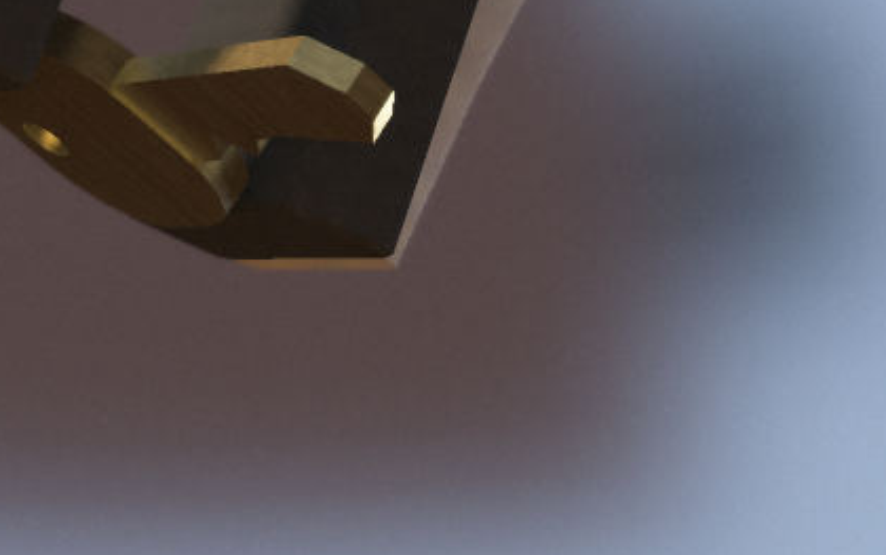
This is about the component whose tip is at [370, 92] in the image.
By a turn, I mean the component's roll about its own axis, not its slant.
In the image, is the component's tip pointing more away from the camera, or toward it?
toward
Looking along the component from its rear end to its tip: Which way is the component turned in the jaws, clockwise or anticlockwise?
anticlockwise
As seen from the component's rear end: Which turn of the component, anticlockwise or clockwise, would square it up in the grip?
clockwise
